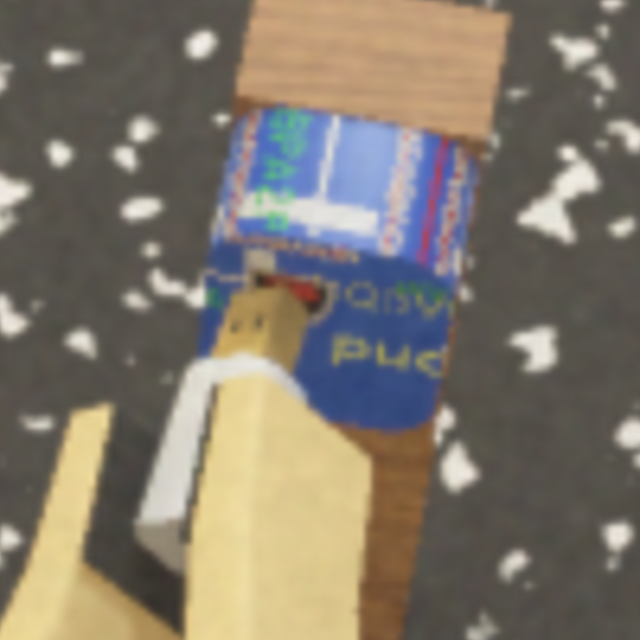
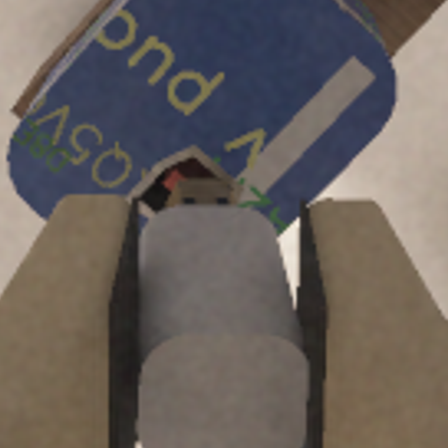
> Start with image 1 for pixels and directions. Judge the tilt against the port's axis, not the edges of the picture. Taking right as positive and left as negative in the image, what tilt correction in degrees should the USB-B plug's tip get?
-6°
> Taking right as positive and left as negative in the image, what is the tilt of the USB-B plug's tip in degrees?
6°
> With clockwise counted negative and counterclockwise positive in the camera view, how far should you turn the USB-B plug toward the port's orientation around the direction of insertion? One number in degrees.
-38°
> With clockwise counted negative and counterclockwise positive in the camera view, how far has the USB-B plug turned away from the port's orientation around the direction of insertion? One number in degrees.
+38°
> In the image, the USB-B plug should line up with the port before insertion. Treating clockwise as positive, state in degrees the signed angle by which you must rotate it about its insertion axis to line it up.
+38°
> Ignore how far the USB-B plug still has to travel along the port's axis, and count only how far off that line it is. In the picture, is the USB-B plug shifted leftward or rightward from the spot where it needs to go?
It's shifted leftward.
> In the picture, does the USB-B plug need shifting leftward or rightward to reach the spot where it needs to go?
It needs shifting rightward.
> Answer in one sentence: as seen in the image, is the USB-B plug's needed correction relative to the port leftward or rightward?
Its needed correction is rightward.
